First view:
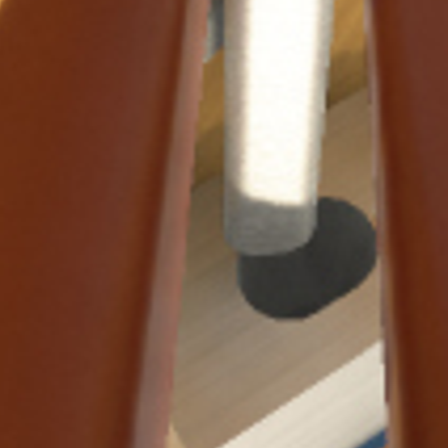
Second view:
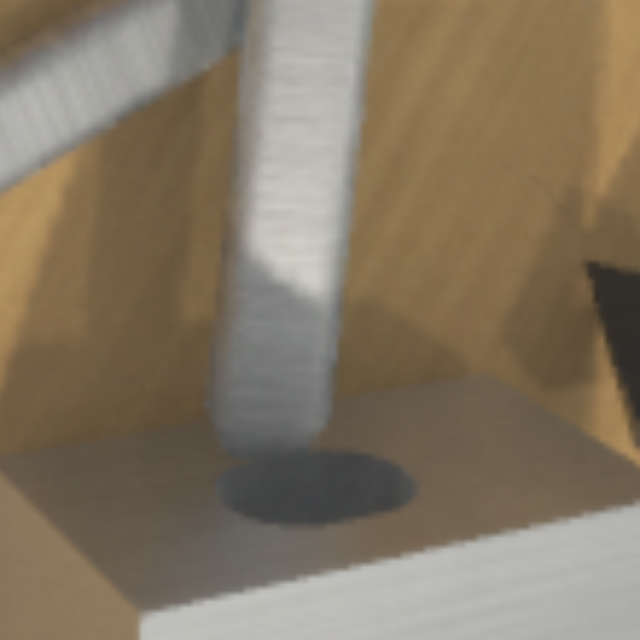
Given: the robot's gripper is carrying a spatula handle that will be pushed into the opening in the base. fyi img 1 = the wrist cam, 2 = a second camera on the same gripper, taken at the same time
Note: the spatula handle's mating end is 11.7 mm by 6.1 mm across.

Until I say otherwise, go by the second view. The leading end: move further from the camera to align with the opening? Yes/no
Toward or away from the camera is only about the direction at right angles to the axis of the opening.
no
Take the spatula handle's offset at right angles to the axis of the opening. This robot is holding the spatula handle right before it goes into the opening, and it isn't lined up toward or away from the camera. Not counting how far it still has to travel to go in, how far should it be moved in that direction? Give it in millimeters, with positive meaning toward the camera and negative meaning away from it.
+1 mm
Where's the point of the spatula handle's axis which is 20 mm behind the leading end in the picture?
(285, 240)
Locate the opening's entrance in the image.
(317, 486)
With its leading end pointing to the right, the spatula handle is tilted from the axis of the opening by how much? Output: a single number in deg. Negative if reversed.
-2
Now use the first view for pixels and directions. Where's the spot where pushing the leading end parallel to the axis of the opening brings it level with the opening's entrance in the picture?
(267, 248)
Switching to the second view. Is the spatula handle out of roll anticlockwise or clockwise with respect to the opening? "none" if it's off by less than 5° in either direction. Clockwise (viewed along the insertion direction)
clockwise
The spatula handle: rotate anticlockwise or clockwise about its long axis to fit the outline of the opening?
anticlockwise
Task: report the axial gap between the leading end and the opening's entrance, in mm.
2
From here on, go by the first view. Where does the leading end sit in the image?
(267, 241)
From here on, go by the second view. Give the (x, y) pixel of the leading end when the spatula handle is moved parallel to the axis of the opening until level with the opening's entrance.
(261, 475)
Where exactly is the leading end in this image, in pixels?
(263, 453)
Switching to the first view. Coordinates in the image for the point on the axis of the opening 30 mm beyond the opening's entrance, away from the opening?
(310, 150)
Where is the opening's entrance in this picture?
(307, 257)
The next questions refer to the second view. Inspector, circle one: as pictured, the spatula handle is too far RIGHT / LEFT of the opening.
Left
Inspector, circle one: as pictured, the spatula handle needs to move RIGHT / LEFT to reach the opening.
Right
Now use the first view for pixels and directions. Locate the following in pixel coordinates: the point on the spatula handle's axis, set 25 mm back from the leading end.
(272, 147)
